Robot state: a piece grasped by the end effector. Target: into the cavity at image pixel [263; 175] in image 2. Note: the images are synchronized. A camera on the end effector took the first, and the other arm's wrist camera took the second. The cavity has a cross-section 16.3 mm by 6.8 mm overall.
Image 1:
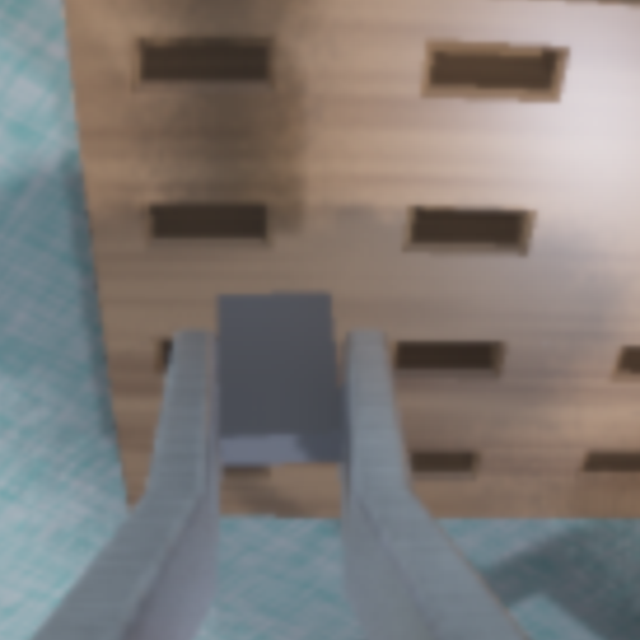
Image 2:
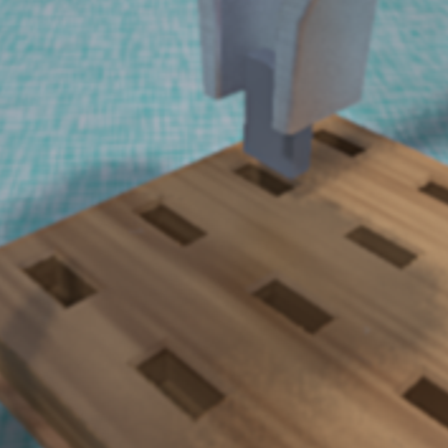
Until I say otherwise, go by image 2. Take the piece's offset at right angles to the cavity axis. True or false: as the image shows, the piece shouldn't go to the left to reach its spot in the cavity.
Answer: False
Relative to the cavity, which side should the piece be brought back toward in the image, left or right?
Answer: Left
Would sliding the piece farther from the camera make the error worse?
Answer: No
